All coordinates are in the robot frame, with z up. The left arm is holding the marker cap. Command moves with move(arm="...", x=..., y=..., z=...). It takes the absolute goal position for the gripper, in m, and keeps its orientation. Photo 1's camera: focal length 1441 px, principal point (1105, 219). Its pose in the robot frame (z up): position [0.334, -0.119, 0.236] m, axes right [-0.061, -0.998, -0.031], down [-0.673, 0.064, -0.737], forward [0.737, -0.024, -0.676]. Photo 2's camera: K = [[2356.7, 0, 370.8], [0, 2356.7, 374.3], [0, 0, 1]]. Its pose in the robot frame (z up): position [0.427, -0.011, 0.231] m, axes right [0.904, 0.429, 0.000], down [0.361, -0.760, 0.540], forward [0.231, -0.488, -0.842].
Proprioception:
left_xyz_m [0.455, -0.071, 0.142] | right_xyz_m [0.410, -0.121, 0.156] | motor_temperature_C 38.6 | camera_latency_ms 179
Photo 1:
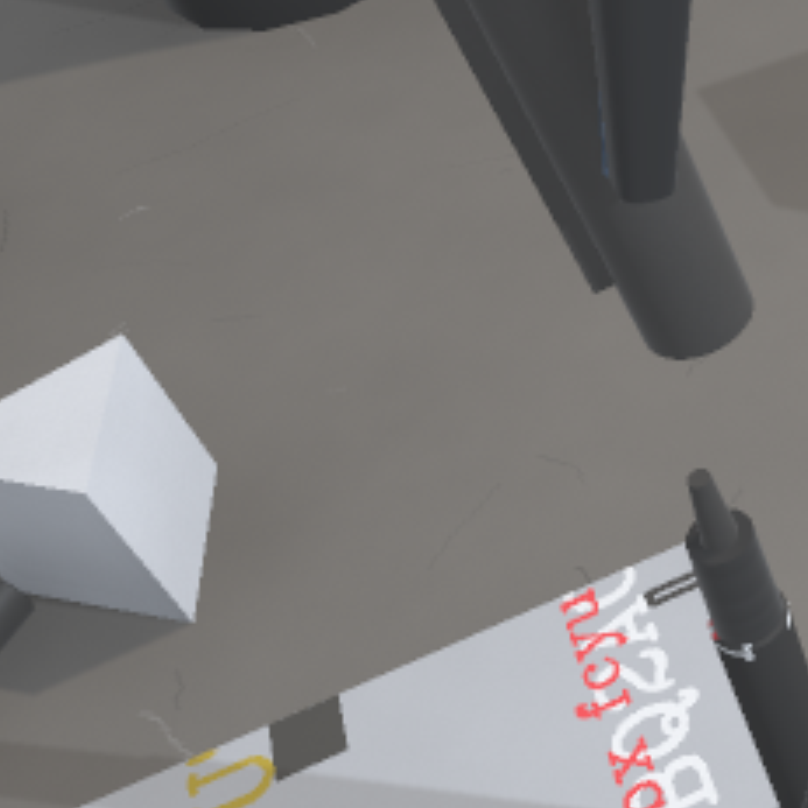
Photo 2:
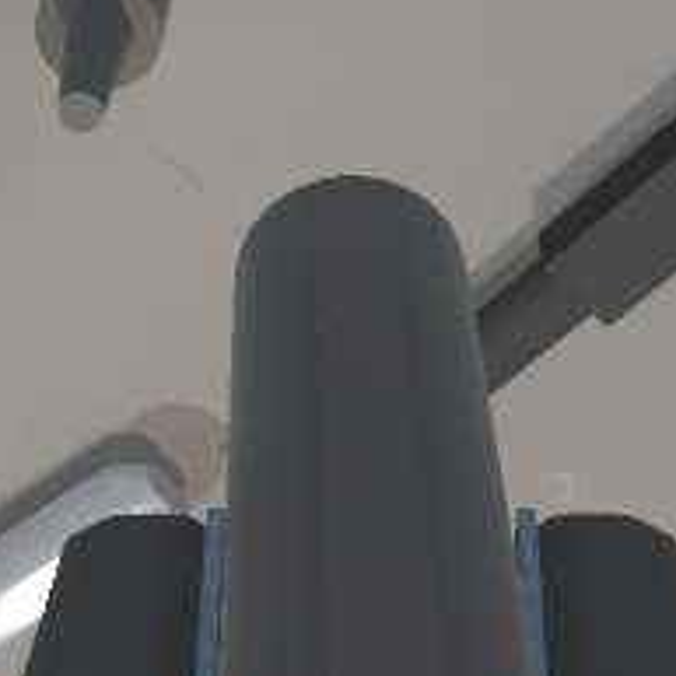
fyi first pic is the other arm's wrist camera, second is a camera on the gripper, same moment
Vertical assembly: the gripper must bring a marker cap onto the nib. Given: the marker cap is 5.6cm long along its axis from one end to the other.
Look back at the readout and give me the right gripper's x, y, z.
[0.410, -0.121, 0.156]
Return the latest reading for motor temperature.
38.6 C
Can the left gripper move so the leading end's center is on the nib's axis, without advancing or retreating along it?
move(arm="left", x=0.438, y=-0.072, z=0.142)
